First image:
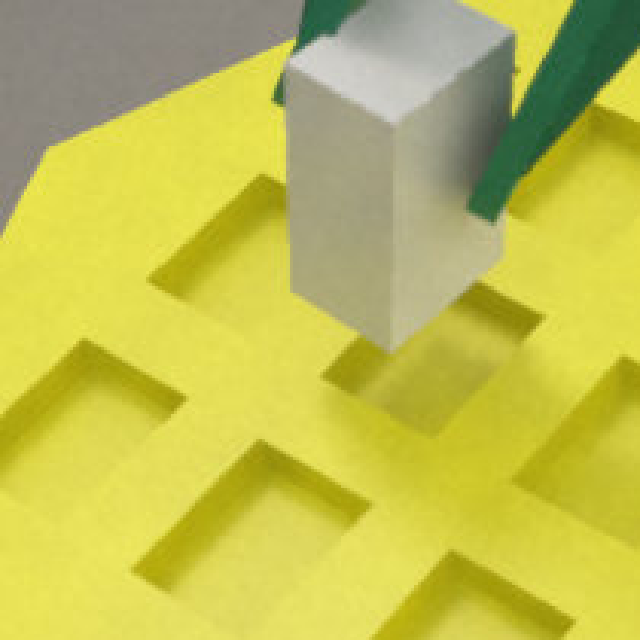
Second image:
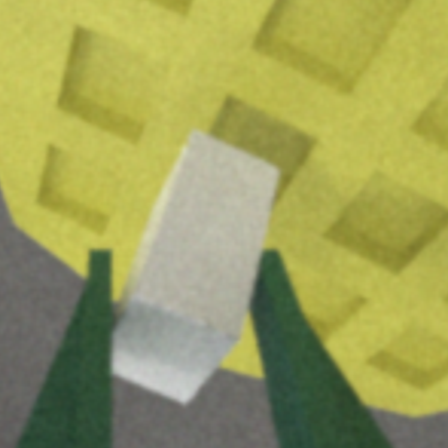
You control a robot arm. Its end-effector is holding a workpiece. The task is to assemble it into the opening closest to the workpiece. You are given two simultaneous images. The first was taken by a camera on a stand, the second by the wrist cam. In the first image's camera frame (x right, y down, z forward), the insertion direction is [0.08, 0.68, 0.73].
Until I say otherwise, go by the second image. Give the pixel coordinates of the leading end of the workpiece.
(213, 188)
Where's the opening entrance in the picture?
(251, 156)
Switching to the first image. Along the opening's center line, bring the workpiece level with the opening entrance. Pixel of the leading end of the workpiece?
(407, 333)
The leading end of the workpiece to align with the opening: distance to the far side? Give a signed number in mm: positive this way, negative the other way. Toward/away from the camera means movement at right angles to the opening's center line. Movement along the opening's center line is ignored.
-3.0
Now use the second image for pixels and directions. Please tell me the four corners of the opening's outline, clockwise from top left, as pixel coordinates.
(227, 93), (320, 139), (271, 211), (189, 171)
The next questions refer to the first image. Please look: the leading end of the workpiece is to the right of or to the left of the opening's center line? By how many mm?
Left, 3.3 mm
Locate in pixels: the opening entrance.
(433, 346)
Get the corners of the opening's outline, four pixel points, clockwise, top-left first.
(433, 258), (547, 316), (433, 439), (318, 376)
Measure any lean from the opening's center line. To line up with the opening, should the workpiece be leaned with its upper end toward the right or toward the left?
Its upper end should be leaned toward the left.
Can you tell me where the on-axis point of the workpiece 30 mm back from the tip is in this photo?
(400, 106)
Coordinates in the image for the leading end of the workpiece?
(397, 275)
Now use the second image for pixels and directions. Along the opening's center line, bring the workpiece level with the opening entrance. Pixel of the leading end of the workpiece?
(231, 147)
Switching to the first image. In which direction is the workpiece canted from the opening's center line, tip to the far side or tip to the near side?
Near side
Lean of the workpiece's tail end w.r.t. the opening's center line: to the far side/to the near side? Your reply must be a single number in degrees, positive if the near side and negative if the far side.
-2
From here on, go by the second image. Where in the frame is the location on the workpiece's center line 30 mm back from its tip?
(176, 307)
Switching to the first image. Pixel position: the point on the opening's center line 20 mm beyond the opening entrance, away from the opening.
(418, 247)
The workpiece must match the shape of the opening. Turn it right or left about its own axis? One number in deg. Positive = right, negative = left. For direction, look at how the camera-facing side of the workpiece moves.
2
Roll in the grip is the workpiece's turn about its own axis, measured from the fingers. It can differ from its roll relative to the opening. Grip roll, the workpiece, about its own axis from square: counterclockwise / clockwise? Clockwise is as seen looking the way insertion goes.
Clockwise
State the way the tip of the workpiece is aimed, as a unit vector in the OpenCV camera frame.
[-0.04, 0.72, 0.69]
